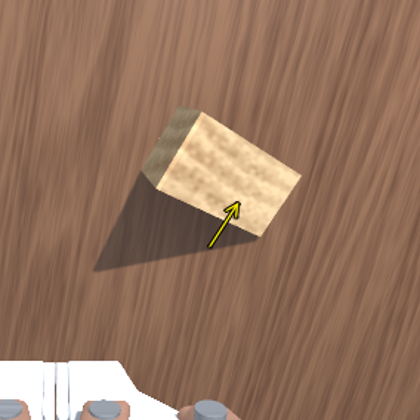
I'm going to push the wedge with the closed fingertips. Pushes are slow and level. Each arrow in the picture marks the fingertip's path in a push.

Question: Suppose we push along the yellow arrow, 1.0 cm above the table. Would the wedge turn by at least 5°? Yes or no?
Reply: Yes
